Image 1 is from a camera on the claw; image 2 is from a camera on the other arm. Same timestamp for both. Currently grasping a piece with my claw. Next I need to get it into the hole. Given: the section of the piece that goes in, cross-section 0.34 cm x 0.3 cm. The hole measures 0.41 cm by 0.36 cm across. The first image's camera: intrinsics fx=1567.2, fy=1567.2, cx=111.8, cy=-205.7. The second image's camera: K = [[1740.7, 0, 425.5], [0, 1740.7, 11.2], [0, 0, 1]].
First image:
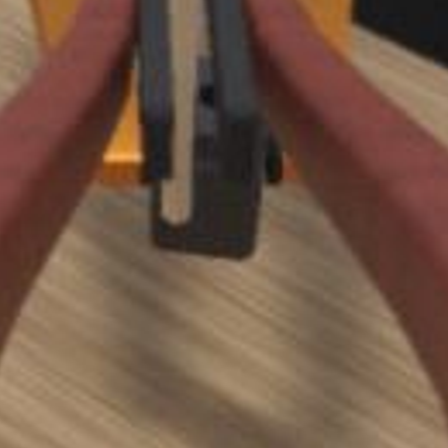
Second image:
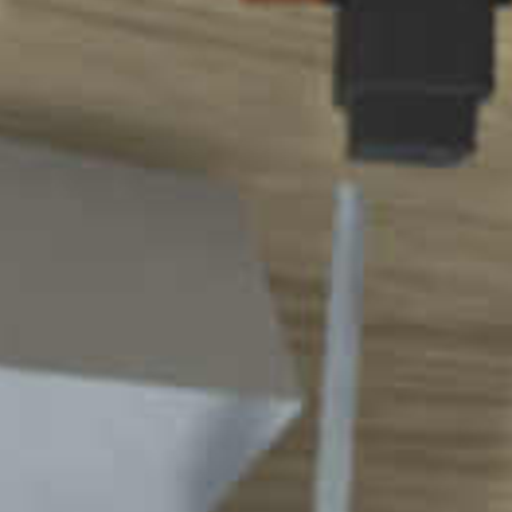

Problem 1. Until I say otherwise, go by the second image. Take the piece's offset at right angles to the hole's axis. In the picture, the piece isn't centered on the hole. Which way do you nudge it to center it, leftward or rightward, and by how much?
Rightward, 5 mm

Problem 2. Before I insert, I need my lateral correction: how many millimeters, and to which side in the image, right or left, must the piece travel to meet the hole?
5 mm, right

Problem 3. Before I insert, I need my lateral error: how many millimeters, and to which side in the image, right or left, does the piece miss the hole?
5 mm, left

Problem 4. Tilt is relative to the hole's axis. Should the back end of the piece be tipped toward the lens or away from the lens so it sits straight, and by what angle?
Toward the lens, 8.1°

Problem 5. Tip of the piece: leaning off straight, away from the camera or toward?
Toward

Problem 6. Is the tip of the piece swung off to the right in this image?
Yes.

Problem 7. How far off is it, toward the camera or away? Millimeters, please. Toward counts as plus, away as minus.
-15 mm
